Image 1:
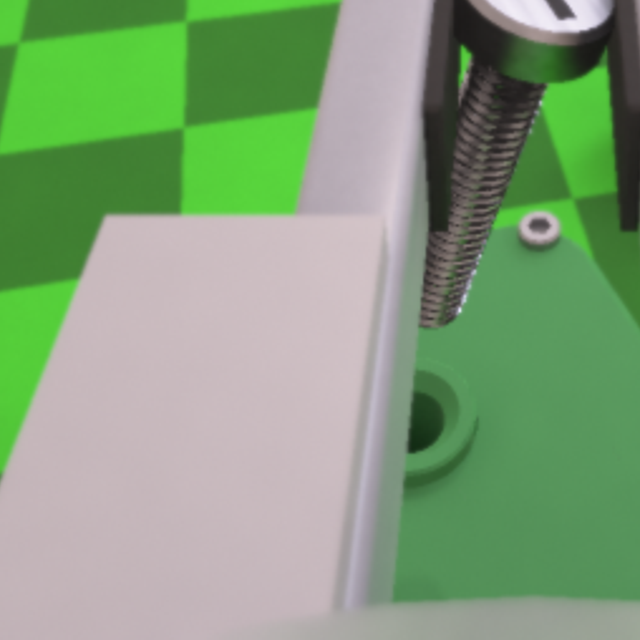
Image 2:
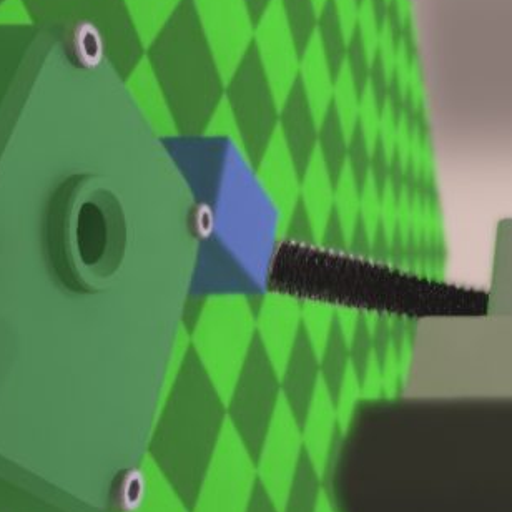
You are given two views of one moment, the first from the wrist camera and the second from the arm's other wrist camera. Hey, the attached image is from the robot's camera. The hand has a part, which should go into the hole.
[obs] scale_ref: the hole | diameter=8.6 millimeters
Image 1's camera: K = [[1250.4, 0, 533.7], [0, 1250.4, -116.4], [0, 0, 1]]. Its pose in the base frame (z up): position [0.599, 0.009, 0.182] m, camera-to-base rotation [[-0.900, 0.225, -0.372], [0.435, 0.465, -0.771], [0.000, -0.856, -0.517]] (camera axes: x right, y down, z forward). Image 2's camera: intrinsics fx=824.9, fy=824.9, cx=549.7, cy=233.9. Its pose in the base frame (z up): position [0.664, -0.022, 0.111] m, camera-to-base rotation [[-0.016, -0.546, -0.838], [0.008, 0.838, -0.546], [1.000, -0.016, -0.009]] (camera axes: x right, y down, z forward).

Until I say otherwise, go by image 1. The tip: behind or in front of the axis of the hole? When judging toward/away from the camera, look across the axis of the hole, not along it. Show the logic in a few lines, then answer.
Image 1: tip at (425, 299), hole at (409, 412)
Image 2: tip at (274, 264), hole at (102, 233)
Let g be the gap along the axis, d the offset away from image 1's camera, and s the offset to the right in image 1
s ≈ 2.8 mm
In image 1 it looks 11.0 mm out along the axis: 0.59 g + 0.81 d - 0.01 s = 11.0
In image 2 it looks 20.2 mm out along the axis: 0.87 g + 0.38 d + 0.3 s = 20.2
Solving: g = 23.9 mm, d = -3.8 mm
Final answer: in front

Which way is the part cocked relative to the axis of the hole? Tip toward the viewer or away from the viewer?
away

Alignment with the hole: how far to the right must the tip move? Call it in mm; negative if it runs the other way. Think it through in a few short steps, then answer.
Tip at (425, 299), hole at (409, 412)
Gap along the axis ≈ 23.7 mm
Pushed straight in, it lands at (434, 437)
Its miss has a component of 23.8 px to the right
Scale that way ≈ 8.43 px/mm
Offset = 23.8 / 8.43 = 2.8 mm
Final answer: -2.8

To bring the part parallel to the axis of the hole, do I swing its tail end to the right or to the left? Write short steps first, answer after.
Tip at (425, 299)
30 mm back along its center line: (498, 101)
If it were straight, that would be at (411, 86)
The difference has a component of 84.7 px to the right
At about 10.41 px/mm, that's 84.7 / 10.41 = 8.1 mm
Its tail end leans asin(8.1 / 30) = 16° that way, so its tip points to the left
Final answer: left
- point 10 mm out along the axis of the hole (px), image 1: (404, 357)
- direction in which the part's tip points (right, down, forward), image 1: [-0.28, 0.81, 0.52]
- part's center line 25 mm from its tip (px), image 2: (455, 306)
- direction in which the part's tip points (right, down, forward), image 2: [-0.97, -0.24, -0.11]
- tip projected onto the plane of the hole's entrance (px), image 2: (98, 267)

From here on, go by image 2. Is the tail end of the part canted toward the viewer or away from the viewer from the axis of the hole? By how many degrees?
away, 7°

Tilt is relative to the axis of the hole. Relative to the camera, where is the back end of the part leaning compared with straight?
Away from the camera

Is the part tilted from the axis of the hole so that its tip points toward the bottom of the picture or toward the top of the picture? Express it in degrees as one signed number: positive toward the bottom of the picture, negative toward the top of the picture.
-14
